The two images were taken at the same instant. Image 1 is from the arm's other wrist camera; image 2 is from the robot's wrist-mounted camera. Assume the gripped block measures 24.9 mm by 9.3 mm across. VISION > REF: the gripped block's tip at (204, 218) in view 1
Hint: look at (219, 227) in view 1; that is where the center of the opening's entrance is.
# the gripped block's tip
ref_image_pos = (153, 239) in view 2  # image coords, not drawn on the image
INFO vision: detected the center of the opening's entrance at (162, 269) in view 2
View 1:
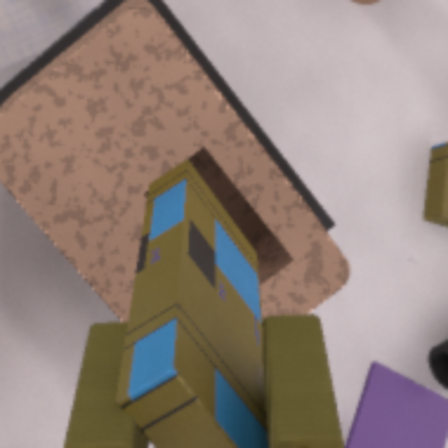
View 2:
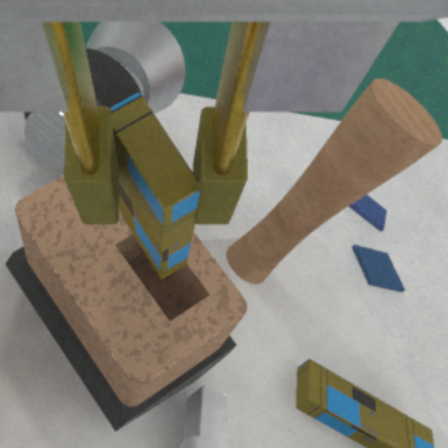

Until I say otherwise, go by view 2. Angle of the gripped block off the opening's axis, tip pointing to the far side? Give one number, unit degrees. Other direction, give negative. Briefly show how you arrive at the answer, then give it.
If it were straight, the gripped block would be seen about 22° from end-on
It's seen about 13° from end-on
Its rear end leans 22 - 13 = 9° to the near side, so its tip points to the far side
=> +9
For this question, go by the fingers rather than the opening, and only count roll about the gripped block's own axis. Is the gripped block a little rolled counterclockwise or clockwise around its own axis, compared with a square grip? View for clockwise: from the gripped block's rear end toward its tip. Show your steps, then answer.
Across its tip, its midline runs from (140, 246) to (165, 232)
Square in the fingers, that would run from (138, 239) to (167, 239)
So it's rolled about 32° counterclockwise
=> counterclockwise
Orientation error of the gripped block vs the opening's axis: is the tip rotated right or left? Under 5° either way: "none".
none
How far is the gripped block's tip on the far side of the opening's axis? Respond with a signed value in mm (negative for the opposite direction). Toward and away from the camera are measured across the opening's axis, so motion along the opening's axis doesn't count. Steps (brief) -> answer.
View 2: tip at (153, 239), opening at (162, 269)
View 1: tip at (204, 218), opening at (219, 227)
Let g be the gap along the axis, d the offset away from view 2's camera, and s the offset to the right in view 2
s ≈ -5.2 mm
In view 2 it looks 8.5 mm out along the axis: 0.35 g + 0.94 d + 0.03 s = 8.5
In view 1 it looks -2.8 mm out along the axis: 0.26 g - 0.84 d + 0.47 s = -2.8
Solving: g = 12.9 mm, d = 4.4 mm
=> +4.4
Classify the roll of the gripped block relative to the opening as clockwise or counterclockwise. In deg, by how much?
clockwise, 3°
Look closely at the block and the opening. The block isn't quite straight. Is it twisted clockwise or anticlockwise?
clockwise
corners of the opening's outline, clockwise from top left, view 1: (143, 194), (204, 146), (294, 260), (234, 305)
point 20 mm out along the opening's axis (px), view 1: (228, 252)
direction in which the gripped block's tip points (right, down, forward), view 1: [0.03, -0.44, 0.90]
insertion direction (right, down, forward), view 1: [-0.05, -0.29, 0.95]
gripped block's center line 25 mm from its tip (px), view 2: (153, 219)
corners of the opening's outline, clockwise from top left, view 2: (114, 244), (154, 220), (210, 294), (169, 321)
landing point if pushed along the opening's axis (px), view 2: (150, 253)
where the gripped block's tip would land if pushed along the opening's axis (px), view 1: (199, 203)
